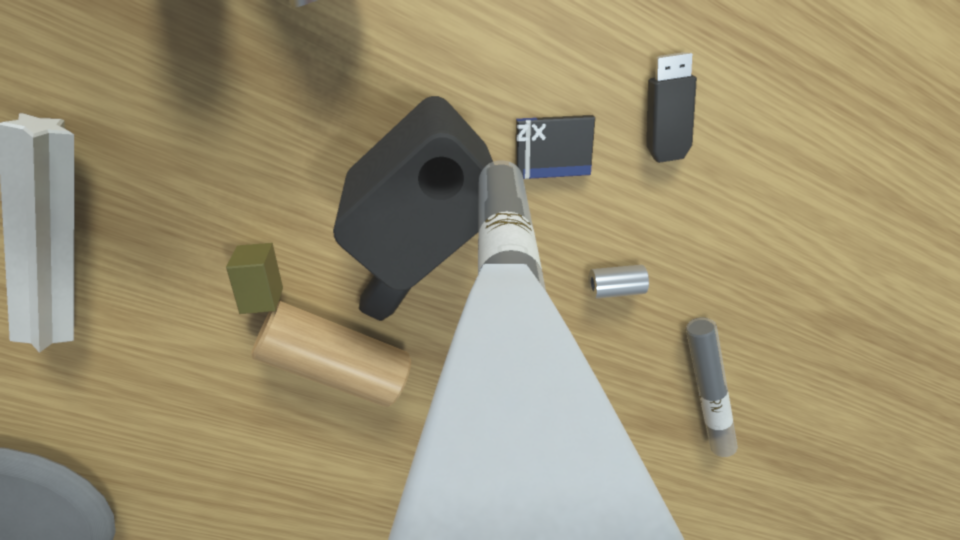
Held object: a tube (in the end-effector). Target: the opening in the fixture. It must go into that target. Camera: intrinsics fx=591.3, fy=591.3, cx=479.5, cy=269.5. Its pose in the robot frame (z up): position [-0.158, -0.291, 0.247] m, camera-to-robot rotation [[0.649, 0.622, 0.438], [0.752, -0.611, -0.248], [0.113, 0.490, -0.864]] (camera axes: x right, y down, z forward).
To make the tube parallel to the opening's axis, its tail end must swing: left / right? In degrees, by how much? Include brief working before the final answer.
Leading end at (500,181)
50 mm back along its center line: (506,240)
If it were straight, that would be at (527,247)
The difference has a component of 18.4 px left
At about 3.69 px/mm, that's 18.4 / 3.69 = 5.0 mm
Its tail end leans asin(5.0 / 50) = 6° that way, so its leading end points right
Answer: 6° right
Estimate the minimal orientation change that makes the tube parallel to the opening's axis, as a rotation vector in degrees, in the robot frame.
[-3, 6, 0]
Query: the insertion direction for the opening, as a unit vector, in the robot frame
[0.00, 0.00, -1.00]
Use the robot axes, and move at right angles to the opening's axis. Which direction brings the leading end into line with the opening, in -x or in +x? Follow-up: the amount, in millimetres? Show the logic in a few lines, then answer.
Move right ≈ -19.6 mm, along [0.45, 0.89, 0.00]
Move away from the camera ≈ -6.0 mm, along [0.89, -0.45, 0.00]
x: -19.6 × 0.45 + -6.0 × 0.89 = -14.2 mm
Answer: 14.2 mm -x
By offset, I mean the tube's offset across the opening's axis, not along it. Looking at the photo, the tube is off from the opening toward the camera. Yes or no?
No
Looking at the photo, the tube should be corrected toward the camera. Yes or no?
Yes
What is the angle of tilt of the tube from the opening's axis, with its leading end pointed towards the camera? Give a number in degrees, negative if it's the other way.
-4
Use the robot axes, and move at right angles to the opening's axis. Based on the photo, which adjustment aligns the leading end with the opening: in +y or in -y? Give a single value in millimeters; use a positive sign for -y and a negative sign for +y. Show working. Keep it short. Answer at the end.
Move right ≈ -19.6 mm, along [0.45, 0.89, 0.00]
Move away from the camera ≈ -6.0 mm, along [0.89, -0.45, 0.00]
y: -19.6 × 0.89 + -6.0 × -0.45 = -14.7 mm
Answer: +14.7
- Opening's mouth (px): (441,178)
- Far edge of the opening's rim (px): (447,199)
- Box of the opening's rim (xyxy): [418, 156, 463, 200]
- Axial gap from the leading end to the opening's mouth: 2.0 mm
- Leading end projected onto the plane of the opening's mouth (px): (500,179)
